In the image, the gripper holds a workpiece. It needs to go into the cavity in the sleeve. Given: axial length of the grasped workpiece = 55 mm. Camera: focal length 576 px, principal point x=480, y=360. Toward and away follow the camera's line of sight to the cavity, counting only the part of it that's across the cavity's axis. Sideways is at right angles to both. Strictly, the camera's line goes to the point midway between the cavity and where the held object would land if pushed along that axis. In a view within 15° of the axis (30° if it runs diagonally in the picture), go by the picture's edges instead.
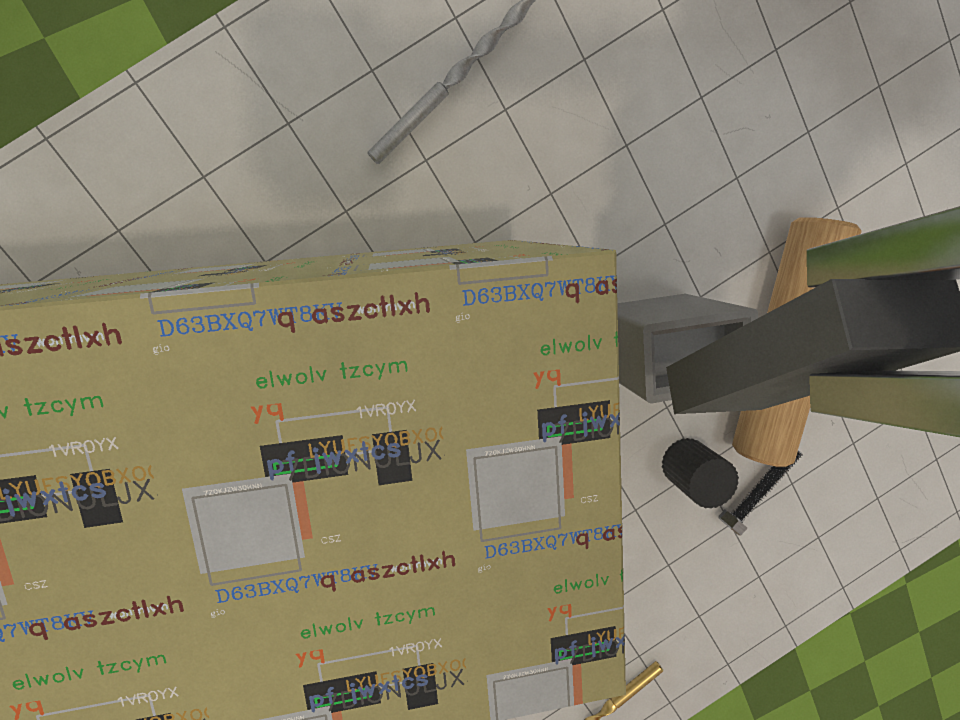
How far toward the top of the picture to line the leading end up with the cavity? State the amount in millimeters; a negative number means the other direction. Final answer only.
6.8
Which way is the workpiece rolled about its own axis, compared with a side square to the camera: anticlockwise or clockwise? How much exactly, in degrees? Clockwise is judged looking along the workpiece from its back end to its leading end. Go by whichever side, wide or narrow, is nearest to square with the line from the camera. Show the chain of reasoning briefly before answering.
Across its leading end, its midline runs from x=708, y=366 to x=717, y=412
Square to the camera, that would run from x=702, y=367 to x=723, y=411
So it's rolled about 17° clockwise
=> 17 deg clockwise
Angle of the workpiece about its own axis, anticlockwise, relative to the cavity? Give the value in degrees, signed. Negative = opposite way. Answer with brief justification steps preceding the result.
Across its leading end, its midline runs from x=708, y=366 to x=717, y=412
Matched to the cavity, that would run from x=706, y=366 to x=720, y=412
So it's rolled about 7° clockwise
=> -7
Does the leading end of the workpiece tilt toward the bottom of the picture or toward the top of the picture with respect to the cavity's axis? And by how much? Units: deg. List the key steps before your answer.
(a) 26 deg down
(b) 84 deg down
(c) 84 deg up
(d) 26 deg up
Leading end at x=713, y=389
50 mm back along its center line: x=882, y=321
If it were straight, that would be at x=882, y=471
The difference has a component of 139.3 px toward the top of the picture
At about 6.24 px/mm, that's 139.3 / 6.24 = 22.3 mm
Its back end leans asin(22.3 / 50) = 26° that way, so its leading end points toward the bottom of the picture
=> a
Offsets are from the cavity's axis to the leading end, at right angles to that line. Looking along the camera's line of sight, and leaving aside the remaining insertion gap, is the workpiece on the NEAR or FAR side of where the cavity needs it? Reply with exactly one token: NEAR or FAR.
NEAR
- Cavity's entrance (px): x=702, y=356
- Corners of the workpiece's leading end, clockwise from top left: x=665, y=367, x=751, y=364, x=760, y=410, x=673, y=414
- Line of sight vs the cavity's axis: 33 deg
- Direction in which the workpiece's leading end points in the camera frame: [-0.17, 0.27, 0.95]
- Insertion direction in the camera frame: [-0.16, -0.22, 0.96]
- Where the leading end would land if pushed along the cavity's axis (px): x=665, y=365
